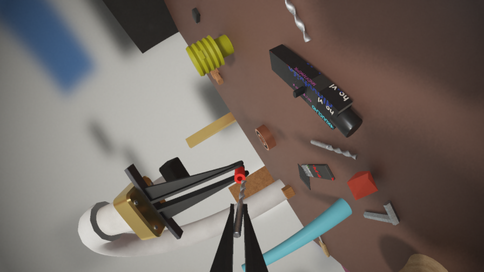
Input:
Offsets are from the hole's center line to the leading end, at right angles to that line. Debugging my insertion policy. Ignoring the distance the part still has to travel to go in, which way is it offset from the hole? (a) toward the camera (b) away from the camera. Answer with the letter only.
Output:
a
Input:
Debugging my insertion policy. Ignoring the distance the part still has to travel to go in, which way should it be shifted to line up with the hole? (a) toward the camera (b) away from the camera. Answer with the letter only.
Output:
b
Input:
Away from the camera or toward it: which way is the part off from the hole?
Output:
toward
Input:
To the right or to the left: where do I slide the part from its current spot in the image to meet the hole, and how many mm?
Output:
To the left, 3 mm
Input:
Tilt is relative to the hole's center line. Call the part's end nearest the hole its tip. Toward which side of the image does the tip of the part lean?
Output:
Right
